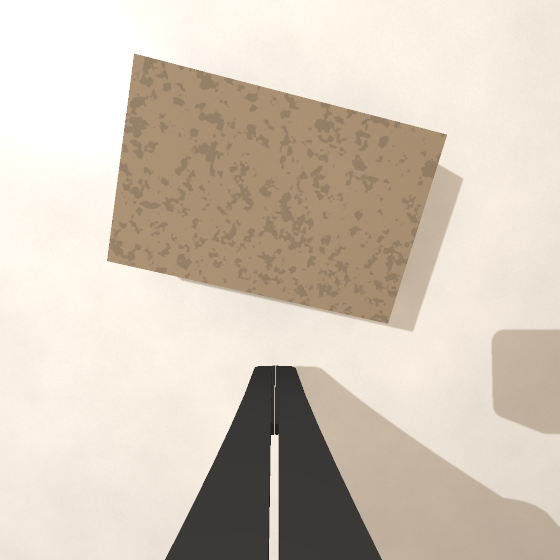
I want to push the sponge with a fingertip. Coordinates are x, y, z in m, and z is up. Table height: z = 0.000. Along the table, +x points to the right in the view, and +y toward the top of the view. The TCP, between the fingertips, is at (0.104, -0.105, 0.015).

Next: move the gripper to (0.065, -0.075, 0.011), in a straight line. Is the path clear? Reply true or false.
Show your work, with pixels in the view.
Path of the gripper's tip: (275, 370) to (175, 295)
Height above the table: 0.015 m to 0.011 m
Nothing is in the way.
Answer: true

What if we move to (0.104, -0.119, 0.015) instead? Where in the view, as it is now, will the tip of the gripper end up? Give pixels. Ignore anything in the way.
(274, 403)
